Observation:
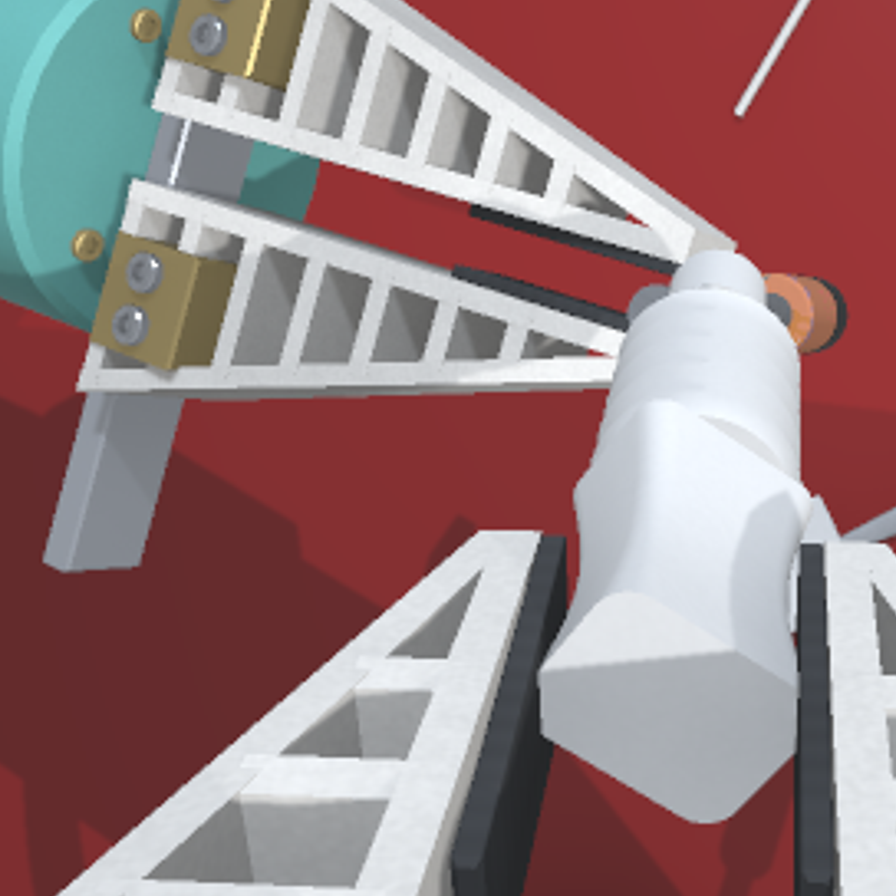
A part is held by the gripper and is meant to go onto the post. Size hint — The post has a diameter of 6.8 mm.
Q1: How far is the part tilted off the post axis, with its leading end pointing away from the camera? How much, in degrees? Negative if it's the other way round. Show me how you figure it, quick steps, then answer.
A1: Leading end at [717, 293]
50 mm back along its center line: [690, 523]
If it were straight, that would be at [561, 284]
The difference has a component of 116.0 px closer to the camera
At about 11.34 px/mm, that's 116.0 / 11.34 = 10.2 mm
Its tail end leans asin(10.2 / 50) = 12° that way, so its leading end points farther from the camera
Answer: +12
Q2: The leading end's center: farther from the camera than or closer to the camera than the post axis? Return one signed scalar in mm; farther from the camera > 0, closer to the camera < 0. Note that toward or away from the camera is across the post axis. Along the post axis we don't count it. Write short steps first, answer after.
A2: Leading end at [717, 293], post at [655, 313]
Gap along the axis ≈ 2.7 mm
Pushed straight on, it lands at [723, 293]
Its miss has a component of 68.0 px closer to the camera
Scale that way ≈ 8.16 px/mm
Offset = 68.0 / 8.16 = 8.3 mm
Answer: -8.3
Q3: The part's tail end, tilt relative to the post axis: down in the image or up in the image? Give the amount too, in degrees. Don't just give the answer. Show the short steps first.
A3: Leading end at [717, 293]
50 mm back along its center line: [690, 523]
If it were straight, that would be at [561, 284]
The difference has a component of 236.9 px down in the image
At about 11.9 px/mm, that's 236.9 / 11.9 = 19.9 mm
Its tail end leans asin(19.9 / 50) = 23° that way, so its leading end points up in the image
Answer: 23 deg down
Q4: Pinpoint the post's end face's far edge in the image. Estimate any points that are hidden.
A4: [627, 312]
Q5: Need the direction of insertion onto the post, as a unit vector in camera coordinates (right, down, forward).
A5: [0.25, -0.03, 0.97]
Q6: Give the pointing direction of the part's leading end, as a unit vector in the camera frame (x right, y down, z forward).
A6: [0.04, -0.44, 0.90]
